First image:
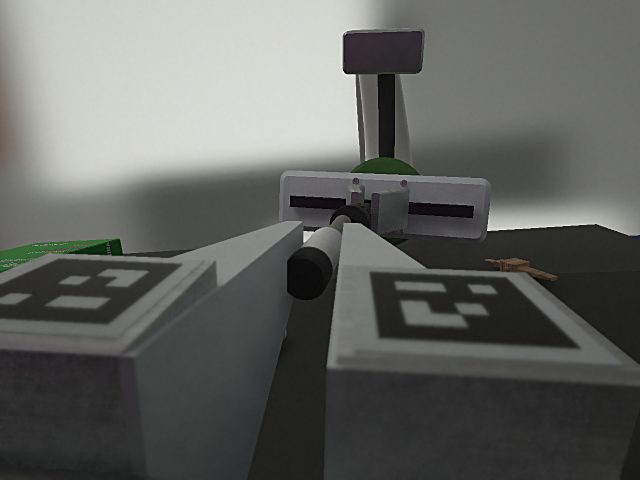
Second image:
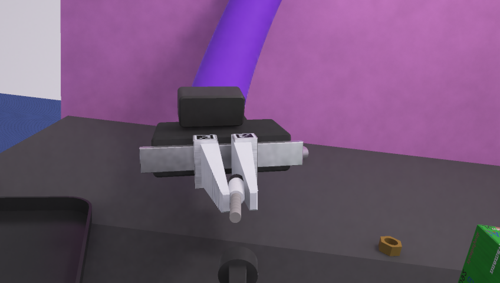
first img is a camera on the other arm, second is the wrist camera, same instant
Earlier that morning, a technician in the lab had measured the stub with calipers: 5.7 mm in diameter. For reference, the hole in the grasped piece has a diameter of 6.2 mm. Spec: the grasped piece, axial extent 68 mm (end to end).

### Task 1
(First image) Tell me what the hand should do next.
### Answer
Tilt the grasped piece's back end 6.6 degrees toward the top of the picture, pivoting on its leading end. Move the grasped piece 1.9 mm to the right and 7.2 mm toward the top of the picture. Then slide it straight on.

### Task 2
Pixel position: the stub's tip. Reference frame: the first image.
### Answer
(342, 223)

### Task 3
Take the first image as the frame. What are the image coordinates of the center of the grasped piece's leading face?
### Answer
(348, 225)

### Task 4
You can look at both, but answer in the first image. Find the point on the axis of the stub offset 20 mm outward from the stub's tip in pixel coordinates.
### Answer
(351, 212)

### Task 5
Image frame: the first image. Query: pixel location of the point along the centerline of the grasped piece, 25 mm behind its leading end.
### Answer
(357, 219)

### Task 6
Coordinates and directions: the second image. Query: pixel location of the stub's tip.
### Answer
(235, 217)

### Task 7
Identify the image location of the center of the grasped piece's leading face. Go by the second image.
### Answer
(238, 261)

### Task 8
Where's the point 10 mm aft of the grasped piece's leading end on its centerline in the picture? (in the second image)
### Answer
(237, 277)

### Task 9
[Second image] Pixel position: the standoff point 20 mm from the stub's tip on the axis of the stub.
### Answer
(234, 236)

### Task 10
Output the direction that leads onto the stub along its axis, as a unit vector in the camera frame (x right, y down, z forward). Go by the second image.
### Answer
[-0.02, -0.24, 0.97]

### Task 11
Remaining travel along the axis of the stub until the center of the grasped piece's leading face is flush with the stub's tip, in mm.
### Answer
28.5 mm

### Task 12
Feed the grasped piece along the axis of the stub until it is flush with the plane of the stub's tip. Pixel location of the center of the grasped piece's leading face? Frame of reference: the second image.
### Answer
(238, 231)

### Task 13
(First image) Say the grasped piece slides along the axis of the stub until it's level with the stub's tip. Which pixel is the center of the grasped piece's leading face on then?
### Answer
(336, 244)
